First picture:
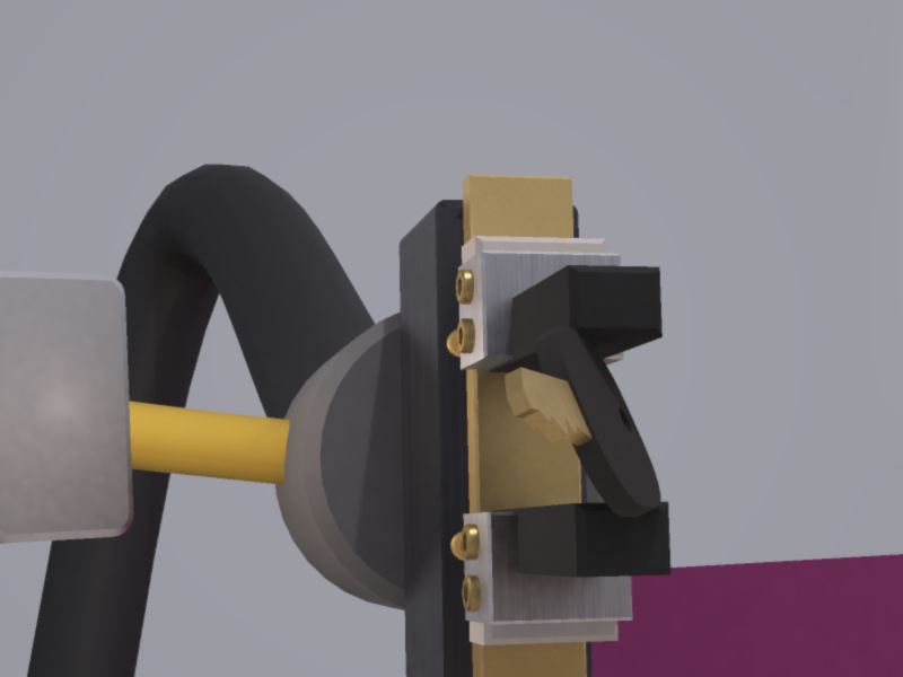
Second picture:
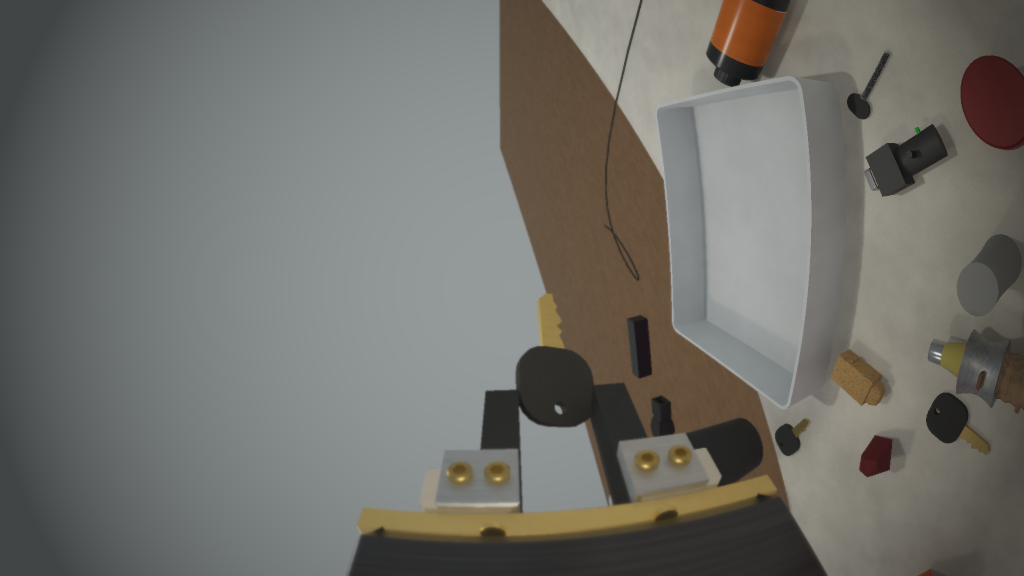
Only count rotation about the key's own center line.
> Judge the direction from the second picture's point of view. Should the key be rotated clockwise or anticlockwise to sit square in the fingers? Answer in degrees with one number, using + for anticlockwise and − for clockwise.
22

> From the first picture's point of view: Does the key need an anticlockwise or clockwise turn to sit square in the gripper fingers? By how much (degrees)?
clockwise, 22°

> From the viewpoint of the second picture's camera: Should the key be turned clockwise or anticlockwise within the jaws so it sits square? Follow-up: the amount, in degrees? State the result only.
anticlockwise, 22°
